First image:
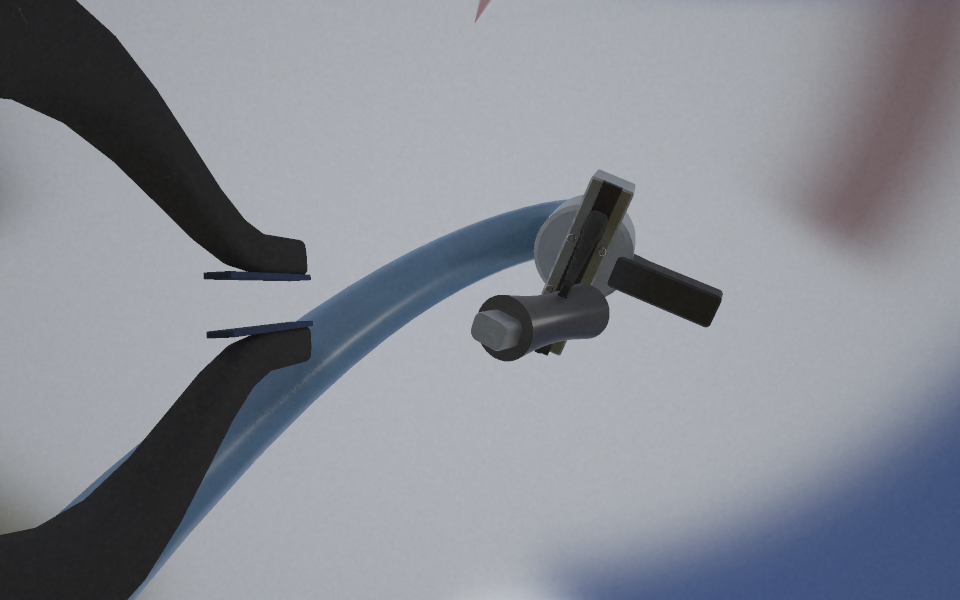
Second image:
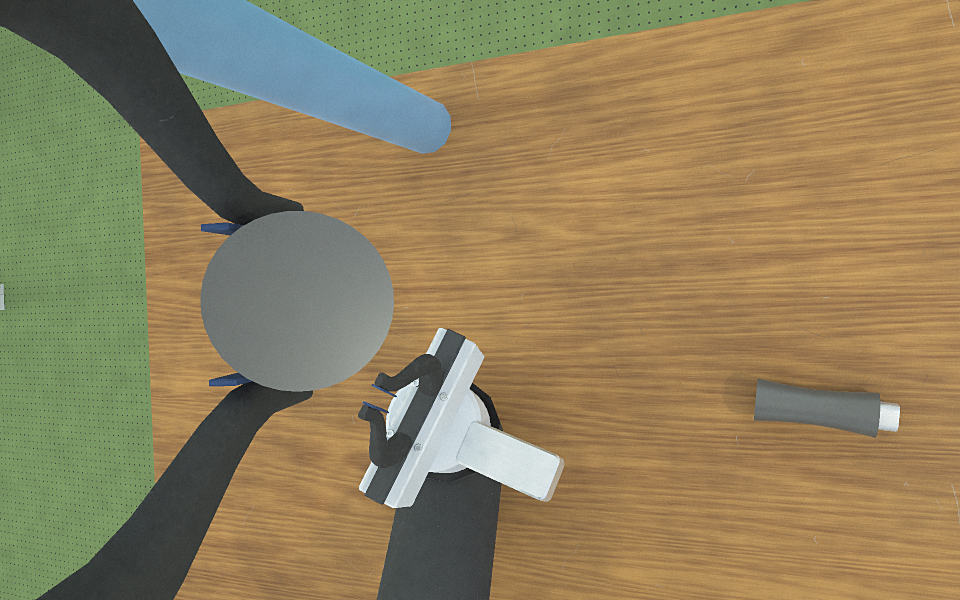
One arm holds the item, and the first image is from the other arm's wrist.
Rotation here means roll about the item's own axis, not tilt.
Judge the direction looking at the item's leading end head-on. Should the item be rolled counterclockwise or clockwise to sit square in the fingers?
Clockwise
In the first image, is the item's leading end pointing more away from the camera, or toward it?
Toward
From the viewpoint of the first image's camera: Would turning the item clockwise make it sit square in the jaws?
Yes
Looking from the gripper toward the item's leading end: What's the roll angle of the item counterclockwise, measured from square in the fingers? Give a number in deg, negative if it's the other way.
-6
